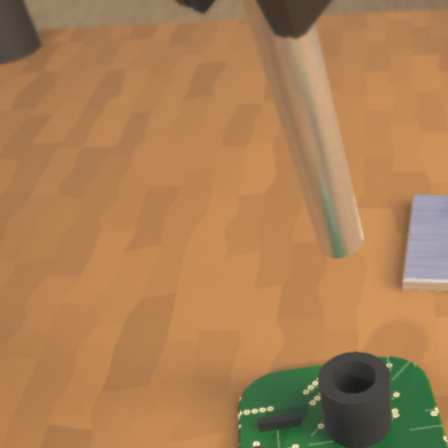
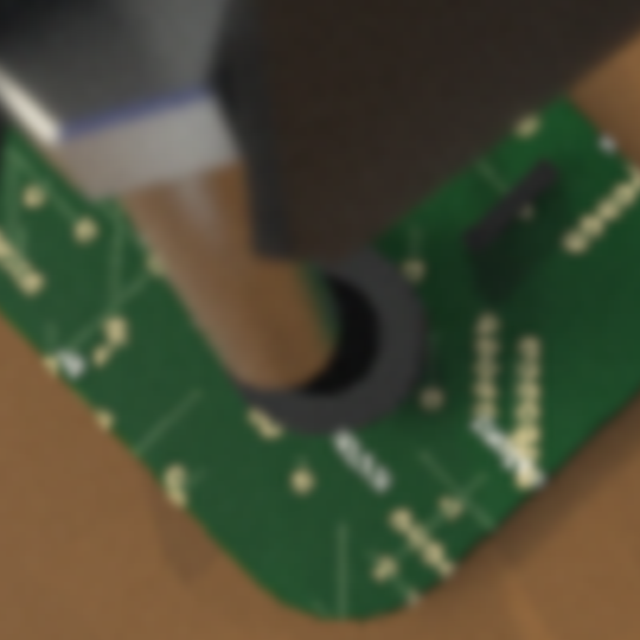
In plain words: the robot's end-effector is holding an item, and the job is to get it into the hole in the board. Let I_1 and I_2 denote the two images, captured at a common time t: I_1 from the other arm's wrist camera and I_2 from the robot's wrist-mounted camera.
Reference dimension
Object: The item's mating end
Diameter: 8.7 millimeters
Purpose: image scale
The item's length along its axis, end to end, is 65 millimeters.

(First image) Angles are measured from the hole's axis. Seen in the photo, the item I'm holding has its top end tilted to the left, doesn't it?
Yes
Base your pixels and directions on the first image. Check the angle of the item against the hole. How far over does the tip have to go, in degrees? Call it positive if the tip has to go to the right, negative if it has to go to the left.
-6.9°
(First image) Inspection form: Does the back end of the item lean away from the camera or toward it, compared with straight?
The back end leans 10.9° toward the camera.
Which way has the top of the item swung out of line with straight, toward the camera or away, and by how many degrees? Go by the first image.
Toward the camera, 10.9°
